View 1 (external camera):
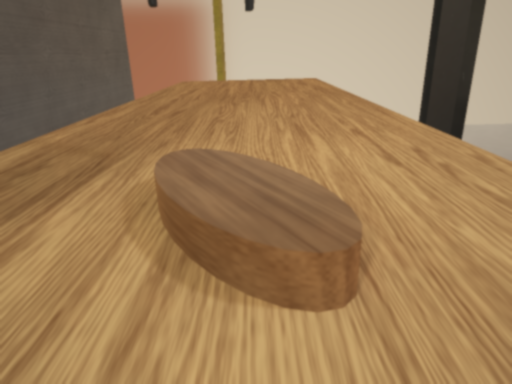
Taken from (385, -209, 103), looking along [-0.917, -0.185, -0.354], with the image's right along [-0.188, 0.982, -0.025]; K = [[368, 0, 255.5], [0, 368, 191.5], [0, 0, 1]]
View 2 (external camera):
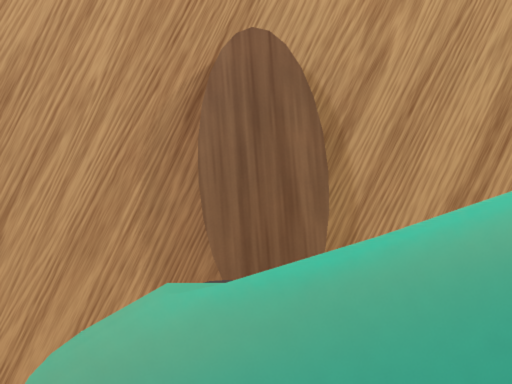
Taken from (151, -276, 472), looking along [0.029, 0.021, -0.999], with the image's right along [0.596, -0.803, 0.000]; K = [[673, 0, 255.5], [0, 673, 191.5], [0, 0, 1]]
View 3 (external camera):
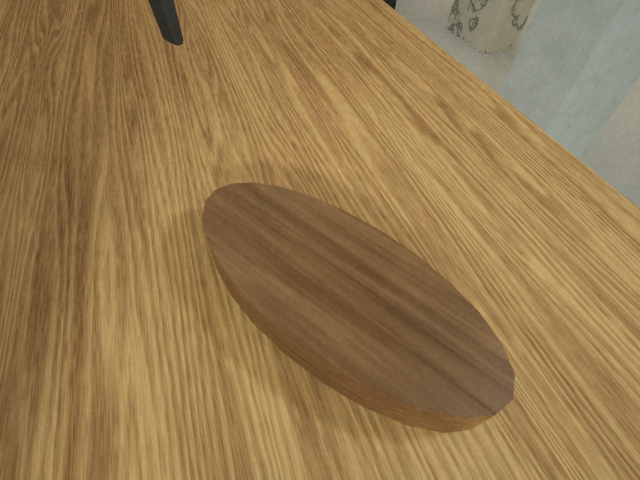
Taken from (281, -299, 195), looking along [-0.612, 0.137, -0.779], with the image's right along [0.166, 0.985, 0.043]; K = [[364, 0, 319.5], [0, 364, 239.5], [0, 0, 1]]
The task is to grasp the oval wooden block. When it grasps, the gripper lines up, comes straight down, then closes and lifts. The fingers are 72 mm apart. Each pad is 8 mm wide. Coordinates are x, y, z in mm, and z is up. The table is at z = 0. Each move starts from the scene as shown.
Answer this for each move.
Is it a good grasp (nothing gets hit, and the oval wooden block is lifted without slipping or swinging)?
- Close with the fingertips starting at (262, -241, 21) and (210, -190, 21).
No
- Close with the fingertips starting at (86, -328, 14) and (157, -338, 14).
No
